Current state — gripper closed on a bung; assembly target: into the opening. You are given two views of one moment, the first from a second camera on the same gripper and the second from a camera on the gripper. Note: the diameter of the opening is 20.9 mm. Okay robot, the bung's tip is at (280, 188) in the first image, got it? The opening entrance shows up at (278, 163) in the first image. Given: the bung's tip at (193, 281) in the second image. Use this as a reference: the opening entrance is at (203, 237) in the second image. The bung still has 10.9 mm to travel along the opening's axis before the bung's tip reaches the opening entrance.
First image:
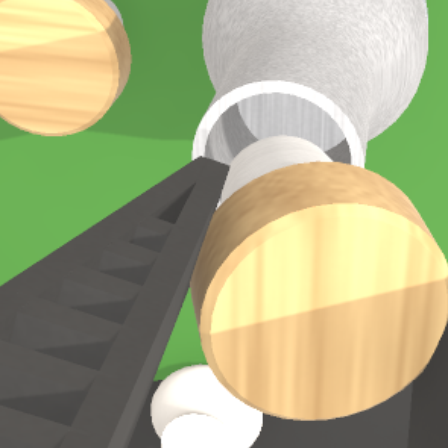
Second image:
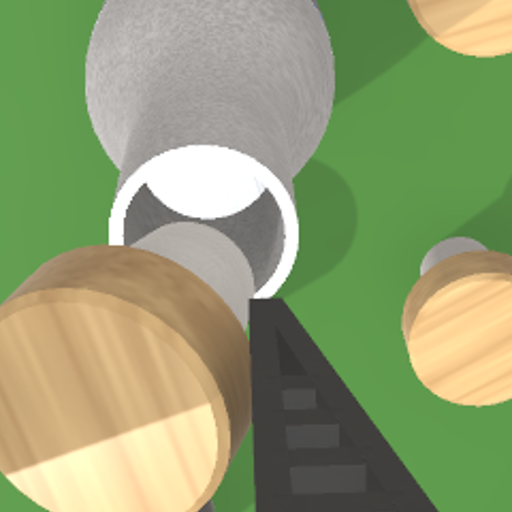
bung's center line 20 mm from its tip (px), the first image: (309, 264)
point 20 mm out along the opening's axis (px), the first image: (260, 219)
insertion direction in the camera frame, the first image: [-0.01, -0.45, 0.89]
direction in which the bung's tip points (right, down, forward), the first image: [-0.28, -0.52, 0.81]
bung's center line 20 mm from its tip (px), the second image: (135, 360)
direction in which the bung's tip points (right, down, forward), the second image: [0.29, -0.50, 0.82]
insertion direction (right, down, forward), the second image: [0.00, -0.50, 0.86]
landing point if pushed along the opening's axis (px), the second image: (195, 244)
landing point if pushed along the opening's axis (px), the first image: (288, 160)
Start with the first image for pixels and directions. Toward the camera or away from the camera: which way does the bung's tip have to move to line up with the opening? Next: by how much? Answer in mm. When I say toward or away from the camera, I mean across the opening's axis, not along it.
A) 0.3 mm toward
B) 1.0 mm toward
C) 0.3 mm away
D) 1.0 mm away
D
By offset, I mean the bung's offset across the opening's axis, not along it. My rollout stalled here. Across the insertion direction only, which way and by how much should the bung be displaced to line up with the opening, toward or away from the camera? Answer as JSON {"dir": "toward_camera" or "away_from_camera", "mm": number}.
{"dir": "away_from_camera", "mm": 1.0}
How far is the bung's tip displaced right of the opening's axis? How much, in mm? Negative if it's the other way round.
1.2
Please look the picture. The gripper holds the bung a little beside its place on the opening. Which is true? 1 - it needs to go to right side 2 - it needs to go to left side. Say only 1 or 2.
2
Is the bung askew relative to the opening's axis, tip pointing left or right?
left
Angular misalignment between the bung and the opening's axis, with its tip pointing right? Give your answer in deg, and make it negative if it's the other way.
-17
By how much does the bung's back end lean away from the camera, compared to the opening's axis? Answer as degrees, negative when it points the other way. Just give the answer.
0
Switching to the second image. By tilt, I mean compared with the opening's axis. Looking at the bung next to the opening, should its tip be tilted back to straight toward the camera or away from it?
Its tip should be tilted back away from the camera.
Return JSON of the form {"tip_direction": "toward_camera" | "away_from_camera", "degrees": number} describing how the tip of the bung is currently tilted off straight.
{"tip_direction": "toward_camera", "degrees": 2}
